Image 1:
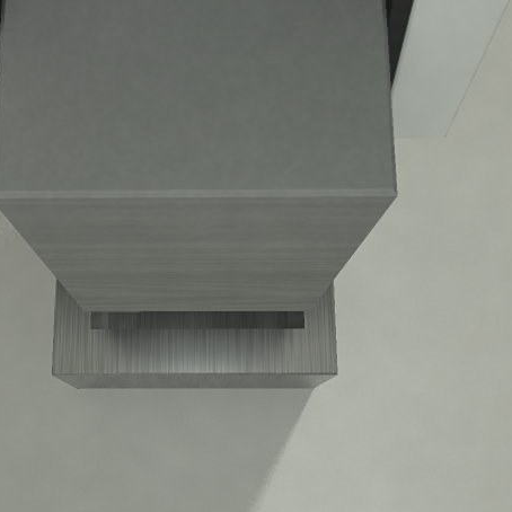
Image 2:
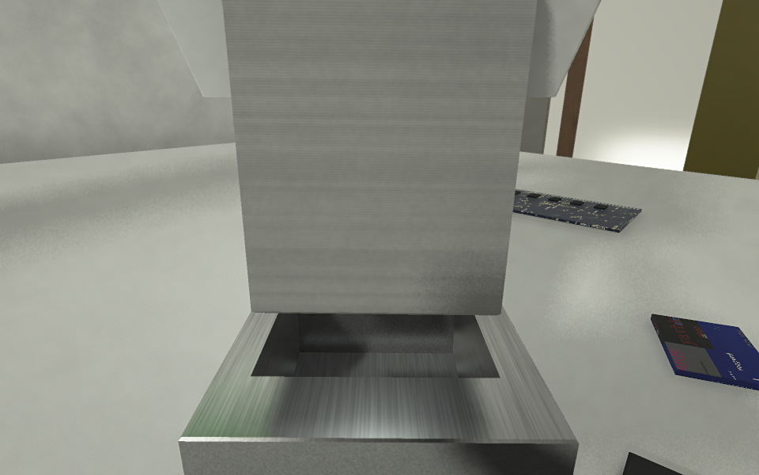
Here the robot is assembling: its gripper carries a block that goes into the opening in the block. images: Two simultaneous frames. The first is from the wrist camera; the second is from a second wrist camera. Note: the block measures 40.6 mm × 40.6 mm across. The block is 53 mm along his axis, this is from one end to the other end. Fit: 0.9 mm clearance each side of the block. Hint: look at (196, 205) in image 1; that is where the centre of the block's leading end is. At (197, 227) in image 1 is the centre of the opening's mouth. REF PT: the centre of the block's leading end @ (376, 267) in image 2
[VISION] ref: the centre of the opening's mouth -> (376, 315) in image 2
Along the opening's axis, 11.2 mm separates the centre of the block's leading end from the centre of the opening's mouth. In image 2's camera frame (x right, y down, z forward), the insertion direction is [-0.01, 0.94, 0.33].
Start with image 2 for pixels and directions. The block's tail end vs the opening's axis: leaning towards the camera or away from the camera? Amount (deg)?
0°

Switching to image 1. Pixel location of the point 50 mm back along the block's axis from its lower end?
(193, 28)

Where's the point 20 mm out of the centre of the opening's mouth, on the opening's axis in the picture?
(196, 186)

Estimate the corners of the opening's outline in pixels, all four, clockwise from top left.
(96, 131), (298, 130), (304, 328), (90, 329)

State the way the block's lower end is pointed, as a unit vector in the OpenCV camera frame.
[0.01, 0.18, 0.98]

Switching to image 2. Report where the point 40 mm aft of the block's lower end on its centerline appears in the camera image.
(379, 58)

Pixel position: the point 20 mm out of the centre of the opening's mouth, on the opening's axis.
(377, 226)

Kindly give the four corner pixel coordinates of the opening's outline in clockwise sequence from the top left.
(295, 274), (458, 275), (500, 378), (250, 376)

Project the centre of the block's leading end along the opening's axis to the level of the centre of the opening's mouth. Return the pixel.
(376, 315)

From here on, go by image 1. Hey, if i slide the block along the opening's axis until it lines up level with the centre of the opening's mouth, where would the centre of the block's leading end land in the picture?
(197, 227)
